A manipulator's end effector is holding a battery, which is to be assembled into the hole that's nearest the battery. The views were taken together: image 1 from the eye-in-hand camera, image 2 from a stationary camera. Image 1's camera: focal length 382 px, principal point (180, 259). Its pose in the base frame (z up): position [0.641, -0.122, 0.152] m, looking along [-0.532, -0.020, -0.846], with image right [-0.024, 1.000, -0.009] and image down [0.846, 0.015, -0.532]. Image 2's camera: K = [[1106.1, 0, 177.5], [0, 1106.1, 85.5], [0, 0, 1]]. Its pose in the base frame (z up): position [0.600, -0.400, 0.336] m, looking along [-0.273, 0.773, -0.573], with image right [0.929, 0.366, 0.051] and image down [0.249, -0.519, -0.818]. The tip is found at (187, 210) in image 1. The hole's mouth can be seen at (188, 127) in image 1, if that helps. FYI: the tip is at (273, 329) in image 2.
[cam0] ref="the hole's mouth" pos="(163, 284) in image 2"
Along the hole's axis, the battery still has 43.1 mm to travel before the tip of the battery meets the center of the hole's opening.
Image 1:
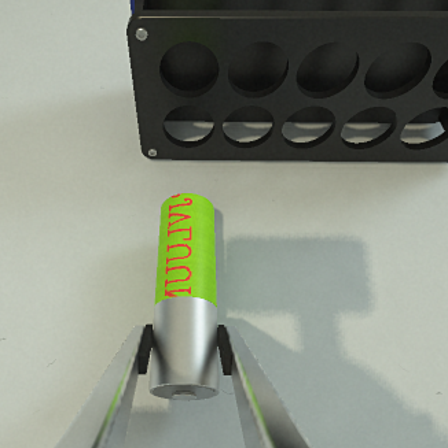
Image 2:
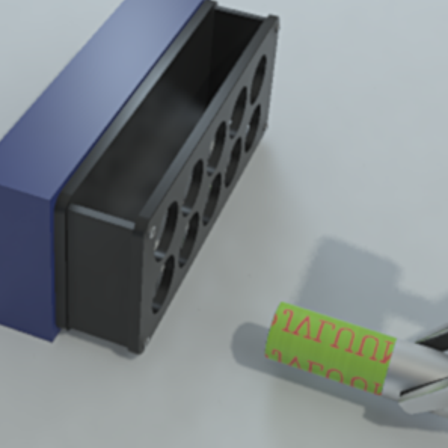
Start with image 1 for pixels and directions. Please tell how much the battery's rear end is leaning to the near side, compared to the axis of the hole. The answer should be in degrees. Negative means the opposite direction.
-0.1

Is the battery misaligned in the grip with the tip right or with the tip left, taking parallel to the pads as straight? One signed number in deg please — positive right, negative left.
0.7

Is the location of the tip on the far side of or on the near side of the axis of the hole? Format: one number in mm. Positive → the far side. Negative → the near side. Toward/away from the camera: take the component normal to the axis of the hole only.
5

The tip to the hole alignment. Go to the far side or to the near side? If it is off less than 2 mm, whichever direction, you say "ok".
near side
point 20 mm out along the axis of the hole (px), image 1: (187, 159)
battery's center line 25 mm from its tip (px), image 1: (186, 264)
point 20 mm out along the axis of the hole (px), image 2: (214, 300)
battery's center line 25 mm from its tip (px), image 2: (339, 350)
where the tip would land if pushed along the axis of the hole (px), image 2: (163, 293)
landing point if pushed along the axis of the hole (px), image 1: (188, 136)
